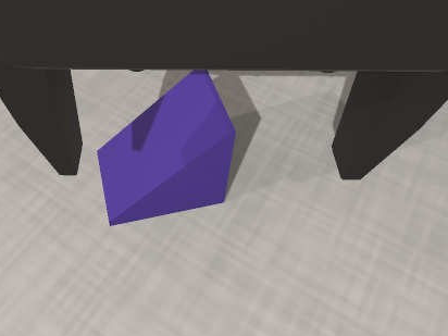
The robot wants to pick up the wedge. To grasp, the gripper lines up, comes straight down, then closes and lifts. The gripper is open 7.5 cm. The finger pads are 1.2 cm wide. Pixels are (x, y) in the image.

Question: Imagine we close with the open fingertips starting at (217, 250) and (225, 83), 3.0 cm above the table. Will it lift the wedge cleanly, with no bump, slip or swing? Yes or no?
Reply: No
